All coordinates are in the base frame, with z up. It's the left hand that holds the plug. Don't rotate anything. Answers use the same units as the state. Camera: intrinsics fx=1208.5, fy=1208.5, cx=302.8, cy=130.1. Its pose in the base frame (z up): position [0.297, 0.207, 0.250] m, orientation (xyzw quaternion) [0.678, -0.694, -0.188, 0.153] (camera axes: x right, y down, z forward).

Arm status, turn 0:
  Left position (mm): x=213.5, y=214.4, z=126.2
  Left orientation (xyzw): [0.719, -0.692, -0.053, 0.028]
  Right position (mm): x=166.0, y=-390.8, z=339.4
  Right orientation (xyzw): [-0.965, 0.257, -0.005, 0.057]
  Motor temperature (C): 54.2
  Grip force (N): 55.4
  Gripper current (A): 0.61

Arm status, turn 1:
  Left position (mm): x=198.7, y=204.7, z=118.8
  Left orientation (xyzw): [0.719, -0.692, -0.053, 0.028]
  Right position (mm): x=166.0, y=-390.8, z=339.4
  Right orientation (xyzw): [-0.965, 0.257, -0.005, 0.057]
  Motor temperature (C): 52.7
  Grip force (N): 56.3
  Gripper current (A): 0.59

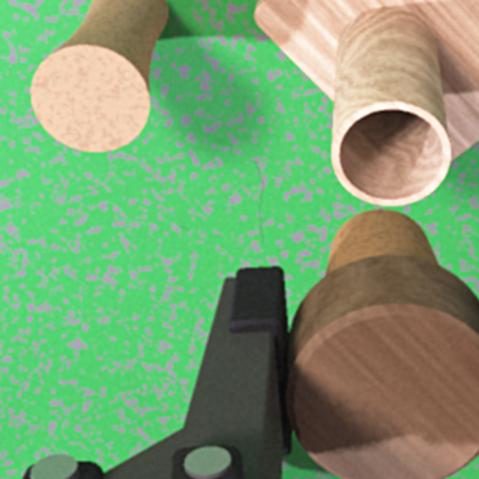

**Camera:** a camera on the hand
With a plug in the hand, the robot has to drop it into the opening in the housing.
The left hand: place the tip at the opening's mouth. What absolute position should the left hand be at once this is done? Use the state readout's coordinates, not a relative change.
x=190.8, y=202.1, z=73.9

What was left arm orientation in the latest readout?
[0.719, -0.692, -0.053, 0.028]

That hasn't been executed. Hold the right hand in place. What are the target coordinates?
x=166.0, y=-390.8, z=339.4
